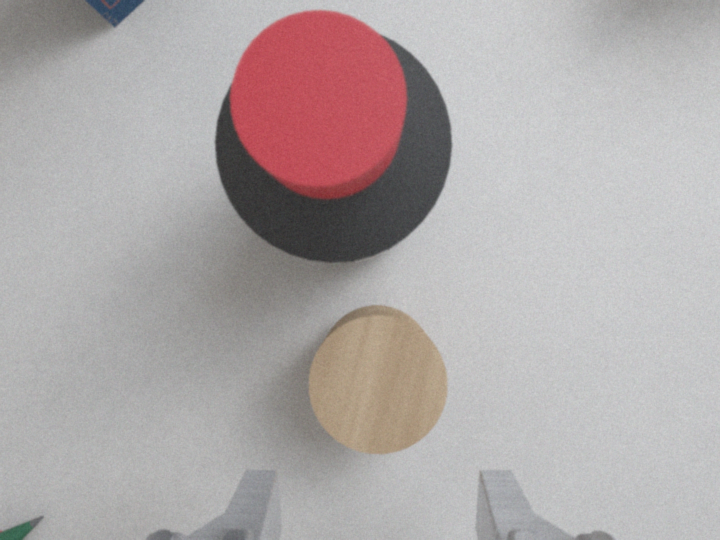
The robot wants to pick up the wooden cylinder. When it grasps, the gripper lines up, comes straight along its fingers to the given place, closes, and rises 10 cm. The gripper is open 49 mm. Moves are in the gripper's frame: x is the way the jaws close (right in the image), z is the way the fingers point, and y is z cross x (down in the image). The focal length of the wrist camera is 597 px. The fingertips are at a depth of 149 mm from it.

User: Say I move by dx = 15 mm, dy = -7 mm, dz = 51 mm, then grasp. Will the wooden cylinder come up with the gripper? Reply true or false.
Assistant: false

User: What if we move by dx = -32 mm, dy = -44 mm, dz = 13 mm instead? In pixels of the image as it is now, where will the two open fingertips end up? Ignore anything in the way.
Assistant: [147, 317] and [347, 316]
